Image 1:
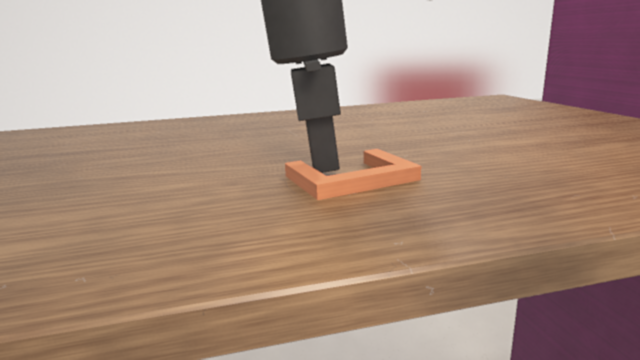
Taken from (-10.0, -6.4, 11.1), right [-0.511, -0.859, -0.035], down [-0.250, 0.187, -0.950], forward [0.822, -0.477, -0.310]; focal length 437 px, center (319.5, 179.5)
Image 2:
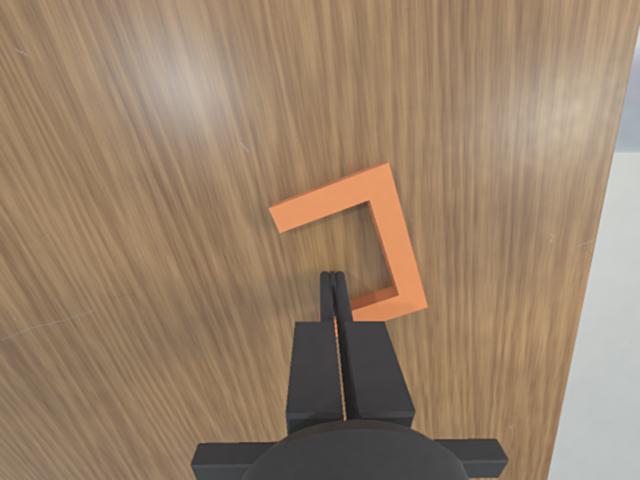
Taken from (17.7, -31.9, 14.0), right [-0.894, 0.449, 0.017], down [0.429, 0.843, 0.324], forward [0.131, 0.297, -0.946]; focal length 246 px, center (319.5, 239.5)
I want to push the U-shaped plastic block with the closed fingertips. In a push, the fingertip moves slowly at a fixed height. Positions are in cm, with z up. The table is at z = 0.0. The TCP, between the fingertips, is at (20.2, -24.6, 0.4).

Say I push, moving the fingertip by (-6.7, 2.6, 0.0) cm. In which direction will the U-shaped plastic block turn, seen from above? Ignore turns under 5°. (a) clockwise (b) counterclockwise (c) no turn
b

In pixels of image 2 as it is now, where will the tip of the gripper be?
(447, 274)

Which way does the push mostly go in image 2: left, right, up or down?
right

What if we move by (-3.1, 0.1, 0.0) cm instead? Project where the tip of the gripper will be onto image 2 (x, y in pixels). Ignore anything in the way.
(378, 265)

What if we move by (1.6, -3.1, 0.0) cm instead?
(285, 255)

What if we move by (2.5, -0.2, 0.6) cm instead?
(294, 304)

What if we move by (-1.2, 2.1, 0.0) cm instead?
(363, 304)

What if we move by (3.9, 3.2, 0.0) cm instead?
(300, 345)
